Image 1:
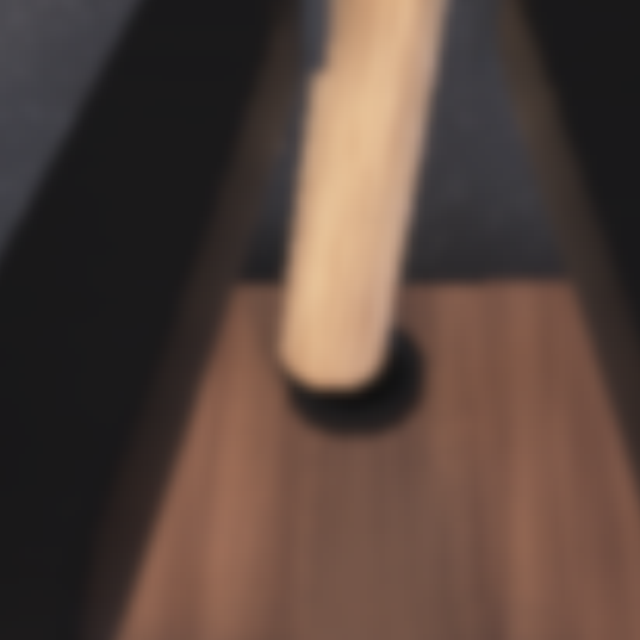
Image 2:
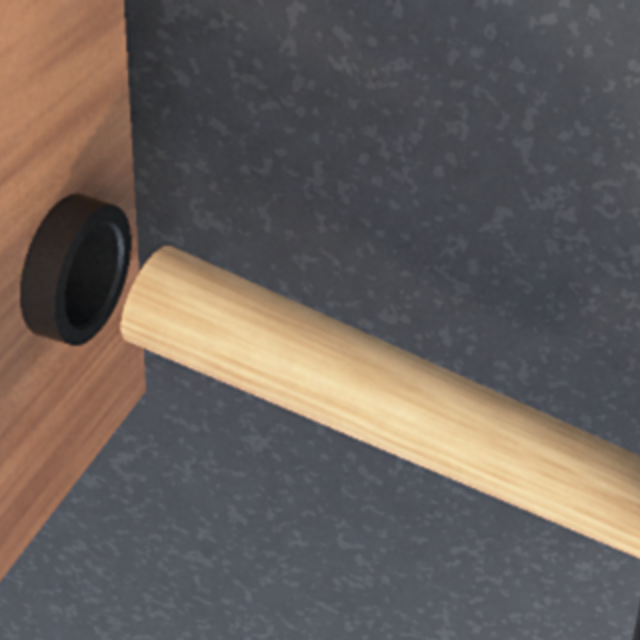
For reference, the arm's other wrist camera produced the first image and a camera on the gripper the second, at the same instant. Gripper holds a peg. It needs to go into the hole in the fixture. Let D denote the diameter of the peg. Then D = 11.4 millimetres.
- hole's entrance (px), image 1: [355, 368]
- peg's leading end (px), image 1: [331, 347]
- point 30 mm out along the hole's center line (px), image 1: [350, 199]
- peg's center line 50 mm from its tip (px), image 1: [376, 48]
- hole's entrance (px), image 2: [95, 276]
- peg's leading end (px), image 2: [149, 293]
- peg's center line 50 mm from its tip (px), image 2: [570, 476]
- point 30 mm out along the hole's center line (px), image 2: [363, 362]
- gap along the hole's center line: 7.1 mm
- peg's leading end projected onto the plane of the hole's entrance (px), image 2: [81, 271]
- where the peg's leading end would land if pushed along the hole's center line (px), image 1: [333, 384]
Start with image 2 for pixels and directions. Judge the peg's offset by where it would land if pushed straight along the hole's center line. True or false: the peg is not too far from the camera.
True
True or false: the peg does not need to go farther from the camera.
False
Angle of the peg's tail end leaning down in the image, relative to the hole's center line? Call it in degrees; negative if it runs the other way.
6.2
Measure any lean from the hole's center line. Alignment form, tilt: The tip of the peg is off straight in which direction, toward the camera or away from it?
The tip is off straight by 2.7° toward the camera.
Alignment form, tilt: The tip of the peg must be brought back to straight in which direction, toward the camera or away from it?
The tip must be brought back 2.7° away from the camera.
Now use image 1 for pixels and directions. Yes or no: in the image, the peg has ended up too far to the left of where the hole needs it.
Yes
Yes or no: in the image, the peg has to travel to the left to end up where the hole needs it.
No
